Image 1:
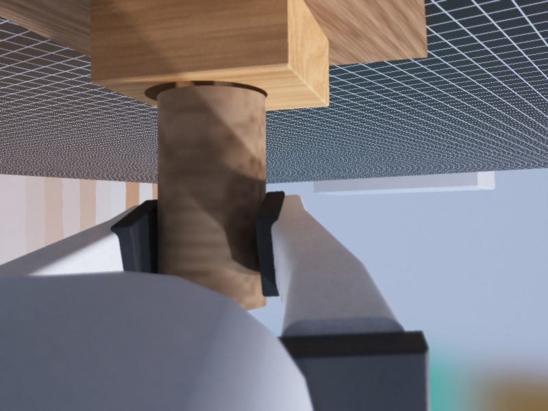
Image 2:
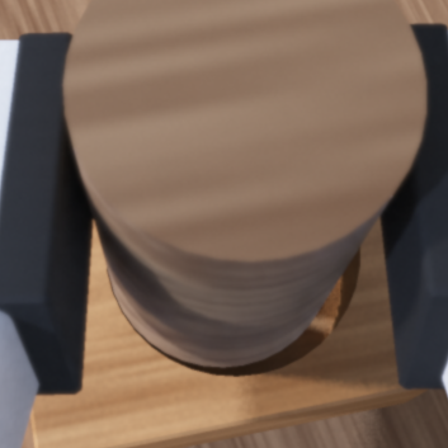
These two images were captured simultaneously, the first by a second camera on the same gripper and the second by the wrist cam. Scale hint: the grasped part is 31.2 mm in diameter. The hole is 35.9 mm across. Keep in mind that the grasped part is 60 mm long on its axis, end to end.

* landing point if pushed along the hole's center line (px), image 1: [211, 94]
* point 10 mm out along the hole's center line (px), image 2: [236, 228]
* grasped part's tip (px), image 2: [220, 253]
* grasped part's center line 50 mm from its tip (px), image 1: [212, 270]
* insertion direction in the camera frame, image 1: [-0.01, -1.00, 0.03]
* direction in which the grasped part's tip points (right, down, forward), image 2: [-0.02, 0.34, 0.94]
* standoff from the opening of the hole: 1.2 mm
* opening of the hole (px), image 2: [233, 246]
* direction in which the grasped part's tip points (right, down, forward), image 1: [-0.01, -1.00, 0.02]

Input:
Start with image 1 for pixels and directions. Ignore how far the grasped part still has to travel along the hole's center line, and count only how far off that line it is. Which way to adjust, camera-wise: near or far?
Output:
Far.

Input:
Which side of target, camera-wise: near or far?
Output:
Near.
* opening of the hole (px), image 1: [206, 95]
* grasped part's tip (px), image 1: [212, 98]
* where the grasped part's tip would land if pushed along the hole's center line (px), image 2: [220, 255]
